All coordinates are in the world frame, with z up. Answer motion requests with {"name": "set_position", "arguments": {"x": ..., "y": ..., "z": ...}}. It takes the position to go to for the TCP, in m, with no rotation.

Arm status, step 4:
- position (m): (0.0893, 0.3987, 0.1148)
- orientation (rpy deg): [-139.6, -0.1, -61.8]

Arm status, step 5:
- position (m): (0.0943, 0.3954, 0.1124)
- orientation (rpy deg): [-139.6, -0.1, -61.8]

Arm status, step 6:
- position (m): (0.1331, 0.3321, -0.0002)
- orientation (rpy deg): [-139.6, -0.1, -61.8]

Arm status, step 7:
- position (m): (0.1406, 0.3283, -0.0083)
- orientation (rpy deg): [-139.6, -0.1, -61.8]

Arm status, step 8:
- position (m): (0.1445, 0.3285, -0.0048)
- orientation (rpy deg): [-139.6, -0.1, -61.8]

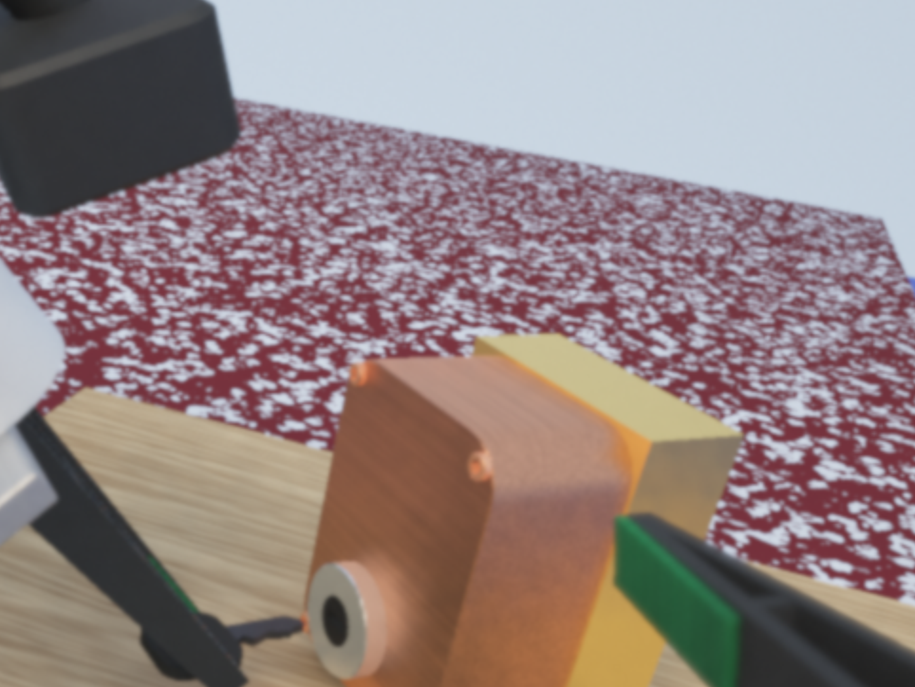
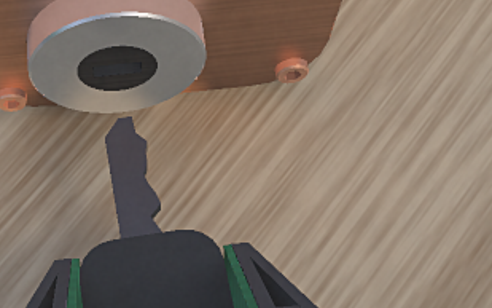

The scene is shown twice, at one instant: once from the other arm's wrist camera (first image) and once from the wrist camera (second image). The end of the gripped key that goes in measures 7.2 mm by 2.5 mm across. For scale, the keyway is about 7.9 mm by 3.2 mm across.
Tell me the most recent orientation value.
[-139.6, -0.1, -61.8]
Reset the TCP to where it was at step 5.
{"name": "set_position", "arguments": {"x": 0.0943, "y": 0.3954, "z": 0.1124}}
